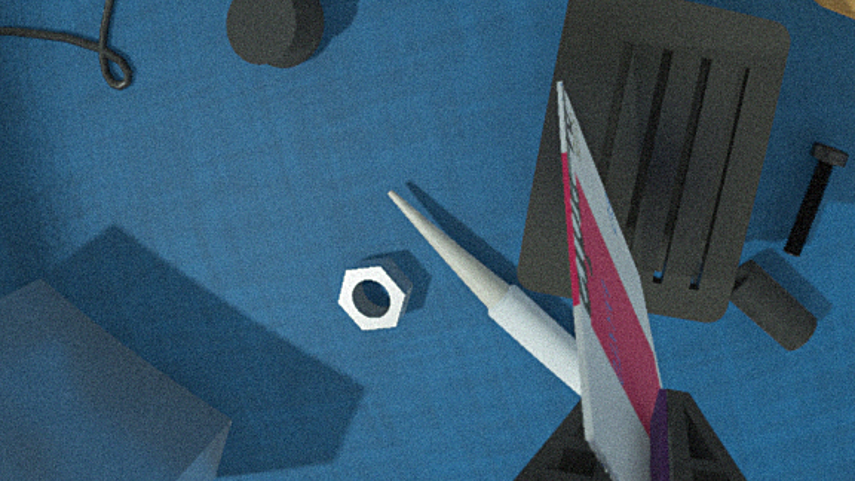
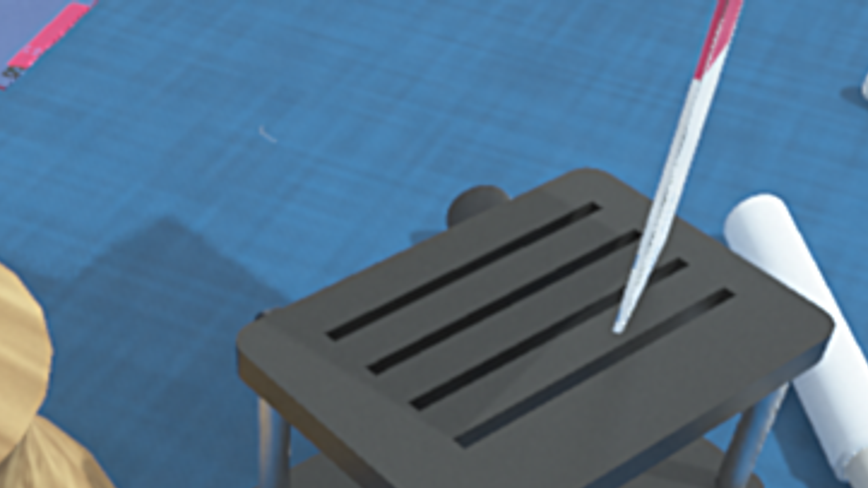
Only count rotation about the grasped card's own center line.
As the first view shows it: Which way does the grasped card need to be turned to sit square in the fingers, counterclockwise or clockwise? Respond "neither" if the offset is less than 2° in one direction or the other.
Clockwise
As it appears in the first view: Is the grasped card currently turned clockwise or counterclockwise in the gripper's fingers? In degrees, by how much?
Counterclockwise, 28°
